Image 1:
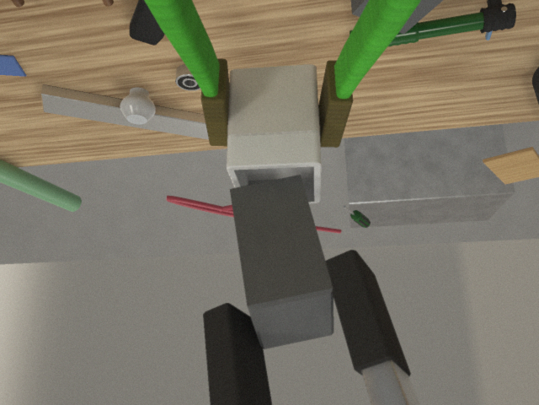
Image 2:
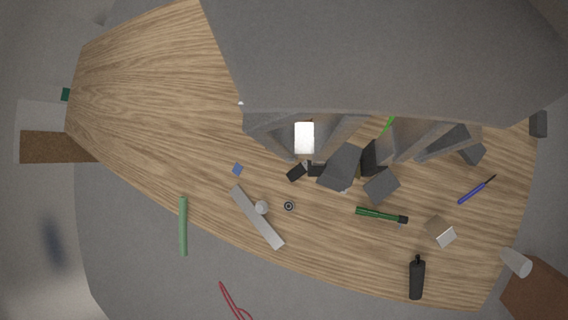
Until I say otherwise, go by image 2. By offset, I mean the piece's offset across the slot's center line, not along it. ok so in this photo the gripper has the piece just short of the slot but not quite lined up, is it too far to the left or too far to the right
too far to the left
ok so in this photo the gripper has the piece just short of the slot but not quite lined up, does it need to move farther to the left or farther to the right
farther to the right
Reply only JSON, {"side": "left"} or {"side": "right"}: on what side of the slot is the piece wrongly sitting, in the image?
{"side": "left"}
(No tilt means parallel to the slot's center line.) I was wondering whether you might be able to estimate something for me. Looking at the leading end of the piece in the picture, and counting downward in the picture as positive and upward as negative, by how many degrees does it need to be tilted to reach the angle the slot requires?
-13°
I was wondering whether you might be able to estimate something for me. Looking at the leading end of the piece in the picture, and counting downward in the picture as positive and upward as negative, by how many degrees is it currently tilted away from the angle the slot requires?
+13°
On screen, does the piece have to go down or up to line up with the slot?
Up
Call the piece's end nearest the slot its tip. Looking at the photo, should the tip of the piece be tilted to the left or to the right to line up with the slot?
To the right.
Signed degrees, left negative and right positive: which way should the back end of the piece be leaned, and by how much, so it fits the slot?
-17°
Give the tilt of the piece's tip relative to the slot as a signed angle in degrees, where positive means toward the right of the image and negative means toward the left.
-17°
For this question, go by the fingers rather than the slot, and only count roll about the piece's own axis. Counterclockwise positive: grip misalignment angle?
-22°
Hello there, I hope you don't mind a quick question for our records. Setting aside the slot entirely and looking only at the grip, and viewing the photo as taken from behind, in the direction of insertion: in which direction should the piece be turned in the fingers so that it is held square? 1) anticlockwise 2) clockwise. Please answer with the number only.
1
